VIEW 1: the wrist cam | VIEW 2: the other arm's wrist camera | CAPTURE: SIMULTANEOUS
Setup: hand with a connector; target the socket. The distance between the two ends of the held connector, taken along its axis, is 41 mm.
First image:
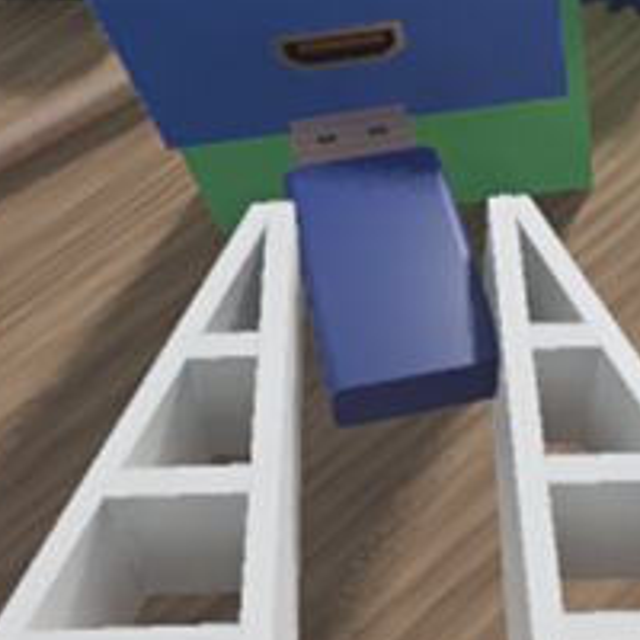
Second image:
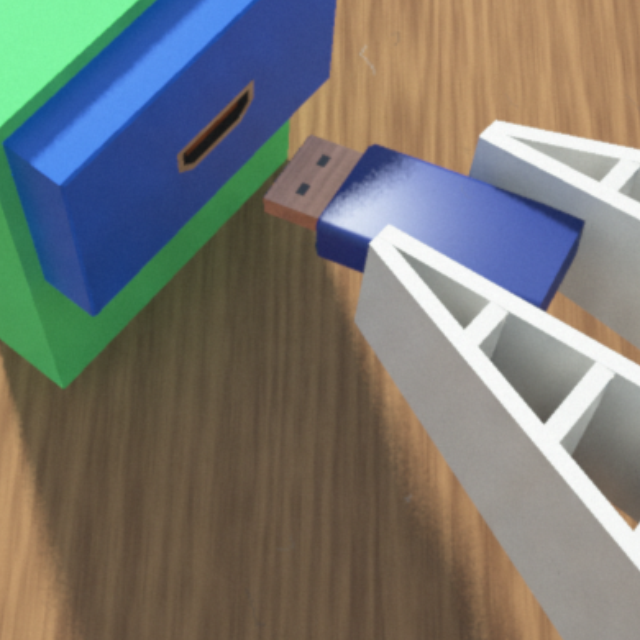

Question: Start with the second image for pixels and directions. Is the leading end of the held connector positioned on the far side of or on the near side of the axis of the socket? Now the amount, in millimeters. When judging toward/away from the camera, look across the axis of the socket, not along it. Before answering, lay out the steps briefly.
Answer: The second image: tip at (286, 176), socket at (216, 130)
The first image: tip at (347, 125), socket at (340, 48)
Let g be the gap along the axis, d the offset away from the second image's camera, and s the offset downward in the second image
s ≈ -0.4 mm
In the second image it looks 11.6 mm out along the axis: 0.92 g + 0.38 d = 11.6
In the first image it looks 0.7 mm across the axis (right is positive): 0.62 d - 0.78 s = 0.7
Solving: g = 12.4 mm, d = 0.6 mm
=> 0.6 mm to the far side
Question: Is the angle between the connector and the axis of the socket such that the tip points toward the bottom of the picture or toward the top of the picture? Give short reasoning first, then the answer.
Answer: Tip at (286, 176)
30 mm back along its center line: (484, 250)
If it were straight, that would be at (459, 297)
The difference has a component of 53.3 px toward the top of the picture
At about 7.53 px/mm, that's 53.3 / 7.53 = 7.1 mm
Its rear end leans asin(7.1 / 30) = 14° that way, so its tip points toward the bottom of the picture
=> Down
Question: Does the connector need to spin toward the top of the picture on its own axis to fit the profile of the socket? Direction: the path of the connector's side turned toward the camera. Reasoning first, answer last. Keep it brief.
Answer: Across its tip, its midline runs from (262, 208) to (309, 145)
Matched to the socket, that would run from (262, 214) to (308, 140)
So it's rolled about 9° toward the top of the picture
=> No
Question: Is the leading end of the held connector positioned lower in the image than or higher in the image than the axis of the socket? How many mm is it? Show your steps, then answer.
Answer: Tip at (286, 176), socket at (216, 130)
Gap along the axis ≈ 12.3 mm
Pushed straight in, it lands at (219, 129)
Its miss has a component of 2.8 px toward the top of the picture
Scale that way ≈ 7.07 px/mm
Offset = 2.8 / 7.07 = 0.4 mm
=> 0.4 mm higher
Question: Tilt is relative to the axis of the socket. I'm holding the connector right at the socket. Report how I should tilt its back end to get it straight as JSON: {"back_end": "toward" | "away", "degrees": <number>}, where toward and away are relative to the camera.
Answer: {"back_end": "away", "degrees": 2}
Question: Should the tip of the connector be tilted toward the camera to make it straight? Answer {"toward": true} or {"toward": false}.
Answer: {"toward": true}
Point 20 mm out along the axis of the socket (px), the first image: (342, 175)
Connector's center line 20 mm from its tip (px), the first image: (379, 244)
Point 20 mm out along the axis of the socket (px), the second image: (326, 208)
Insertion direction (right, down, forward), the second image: [-0.78, -0.58, 0.24]
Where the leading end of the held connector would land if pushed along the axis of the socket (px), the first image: (345, 49)
